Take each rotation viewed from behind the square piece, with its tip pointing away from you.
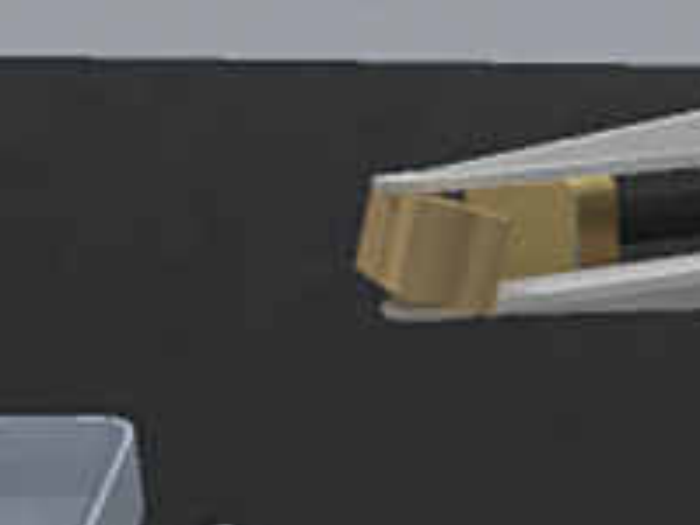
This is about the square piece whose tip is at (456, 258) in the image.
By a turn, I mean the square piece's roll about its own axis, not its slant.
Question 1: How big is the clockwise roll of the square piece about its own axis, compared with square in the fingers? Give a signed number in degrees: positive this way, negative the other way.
-17
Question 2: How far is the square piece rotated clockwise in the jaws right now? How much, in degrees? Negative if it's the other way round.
-17
